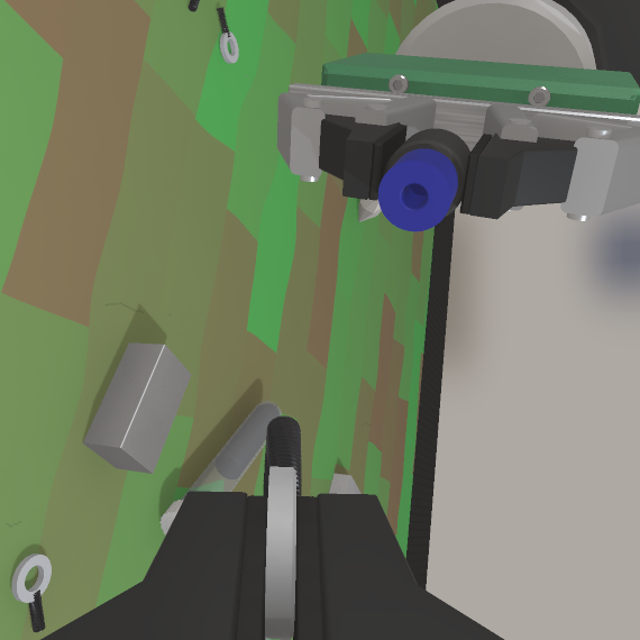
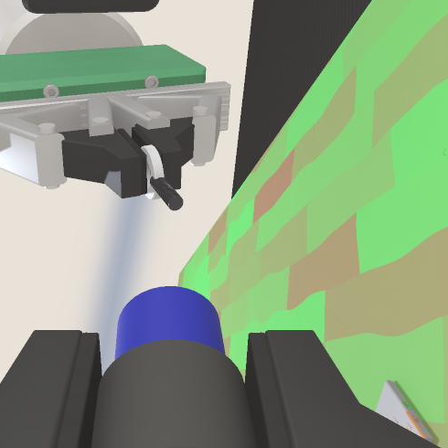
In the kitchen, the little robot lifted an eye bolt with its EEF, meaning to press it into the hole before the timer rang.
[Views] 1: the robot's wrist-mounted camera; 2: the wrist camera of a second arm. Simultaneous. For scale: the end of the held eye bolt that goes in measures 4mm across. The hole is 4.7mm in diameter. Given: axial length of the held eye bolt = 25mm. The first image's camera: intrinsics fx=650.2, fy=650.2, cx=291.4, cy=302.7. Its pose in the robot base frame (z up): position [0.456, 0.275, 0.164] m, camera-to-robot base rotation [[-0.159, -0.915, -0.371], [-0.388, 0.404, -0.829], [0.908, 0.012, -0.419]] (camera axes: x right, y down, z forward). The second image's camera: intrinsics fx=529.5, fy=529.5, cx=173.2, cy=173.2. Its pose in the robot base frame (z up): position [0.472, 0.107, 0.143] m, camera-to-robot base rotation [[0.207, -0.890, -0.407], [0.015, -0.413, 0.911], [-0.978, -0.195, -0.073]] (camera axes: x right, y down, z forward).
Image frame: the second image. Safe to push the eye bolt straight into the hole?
Not yet. Swing the eye bolt's back end 20 degrees right and 2 degrees to the far side, pivoting on its tip. Shift the eye bolt 3 mm left and 13 mm to the near side. Then guide it straight in.
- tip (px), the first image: (283, 429)
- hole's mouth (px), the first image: (413, 196)
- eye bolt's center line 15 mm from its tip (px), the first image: (281, 523)
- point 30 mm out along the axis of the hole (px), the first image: (375, 253)
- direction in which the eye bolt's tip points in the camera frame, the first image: [0.00, -0.43, 0.90]
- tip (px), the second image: (176, 203)
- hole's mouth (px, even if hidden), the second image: (168, 327)
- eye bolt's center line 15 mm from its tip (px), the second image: (154, 177)
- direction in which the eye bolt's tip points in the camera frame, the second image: [0.37, 0.41, -0.83]
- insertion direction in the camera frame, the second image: [0.04, 0.42, -0.91]
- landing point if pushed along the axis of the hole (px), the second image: (193, 398)
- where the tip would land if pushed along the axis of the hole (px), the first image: (388, 258)
